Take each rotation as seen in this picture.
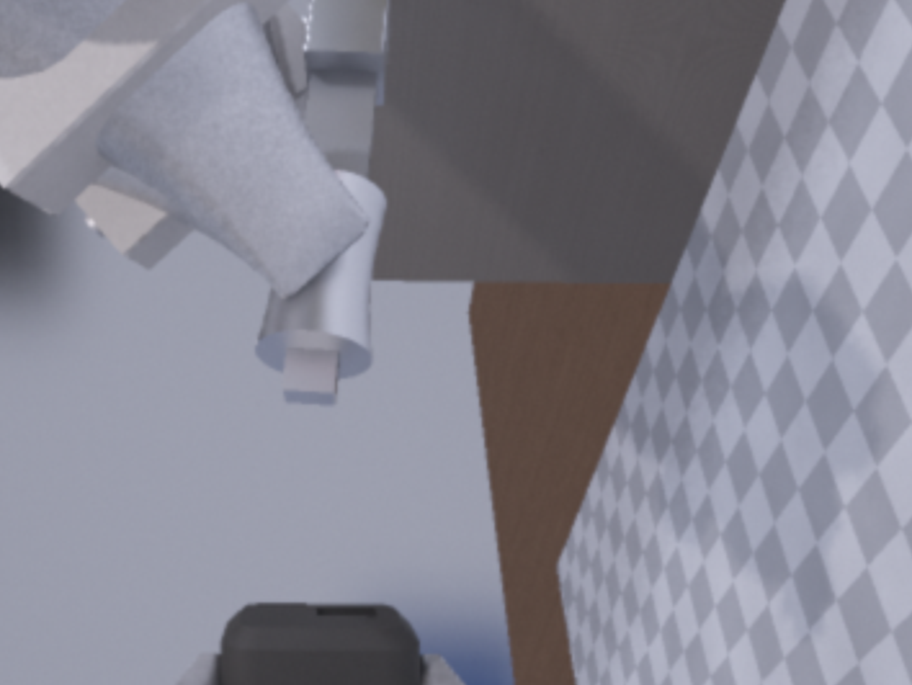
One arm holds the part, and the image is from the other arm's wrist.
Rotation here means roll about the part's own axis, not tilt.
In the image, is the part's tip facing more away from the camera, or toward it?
toward
